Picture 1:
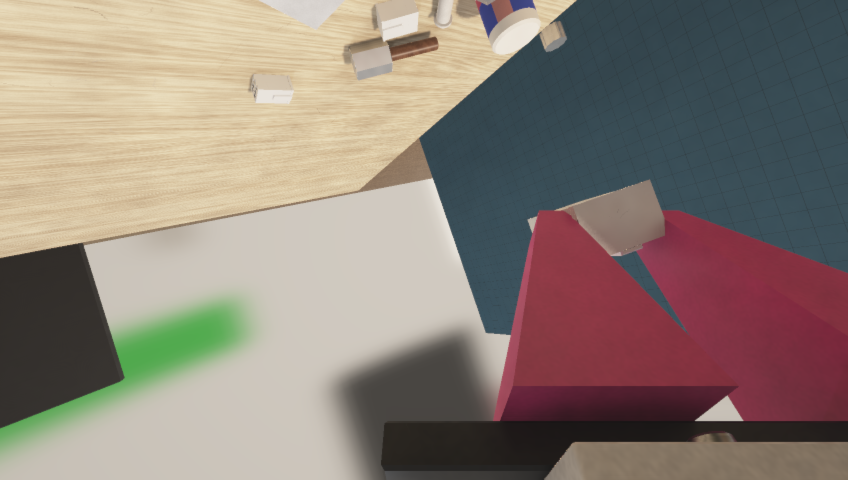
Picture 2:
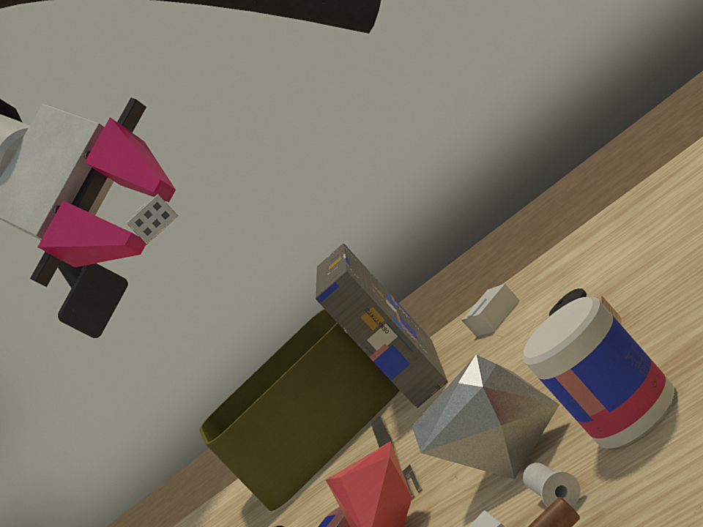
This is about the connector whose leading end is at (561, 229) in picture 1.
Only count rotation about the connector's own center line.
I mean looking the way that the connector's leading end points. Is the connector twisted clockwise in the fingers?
No

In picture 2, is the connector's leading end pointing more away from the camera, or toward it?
Toward
